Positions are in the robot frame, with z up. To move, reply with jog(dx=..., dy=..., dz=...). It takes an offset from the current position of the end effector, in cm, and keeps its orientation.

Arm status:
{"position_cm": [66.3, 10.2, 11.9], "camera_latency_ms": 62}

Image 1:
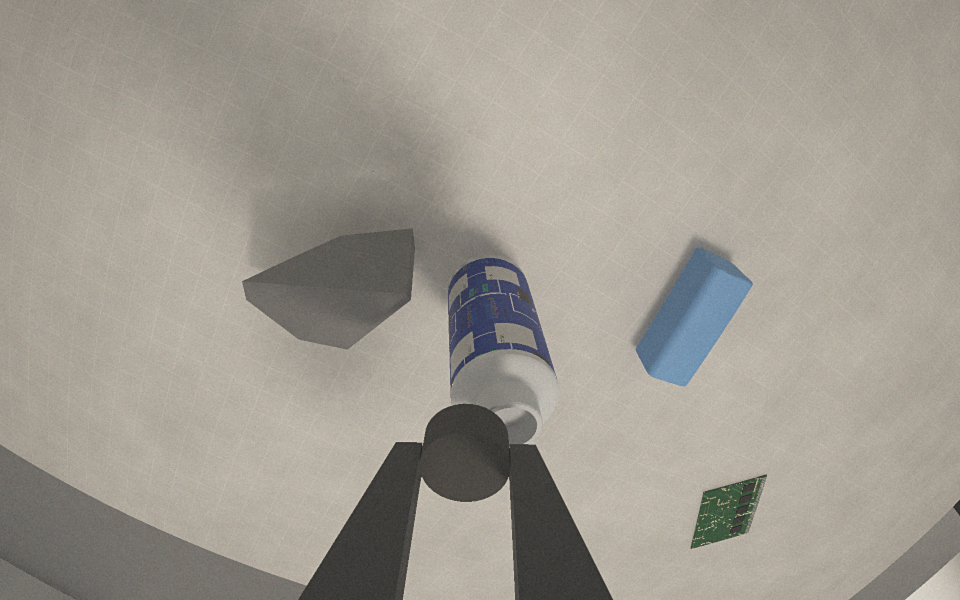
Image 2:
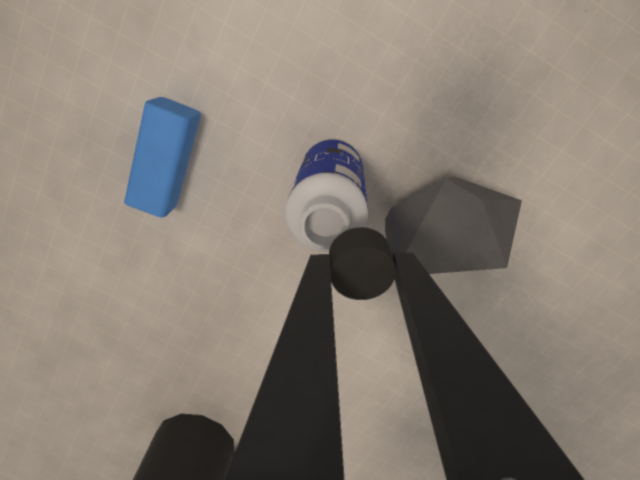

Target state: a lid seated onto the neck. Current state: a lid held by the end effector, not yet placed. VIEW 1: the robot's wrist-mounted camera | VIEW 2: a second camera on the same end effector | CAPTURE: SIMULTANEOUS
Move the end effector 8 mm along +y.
jog(dx=0.0, dy=0.8, dz=0.0)
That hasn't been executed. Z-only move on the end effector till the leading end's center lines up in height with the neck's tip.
jog(dx=0.0, dy=0.0, dz=-1.2)
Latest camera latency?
62 ms
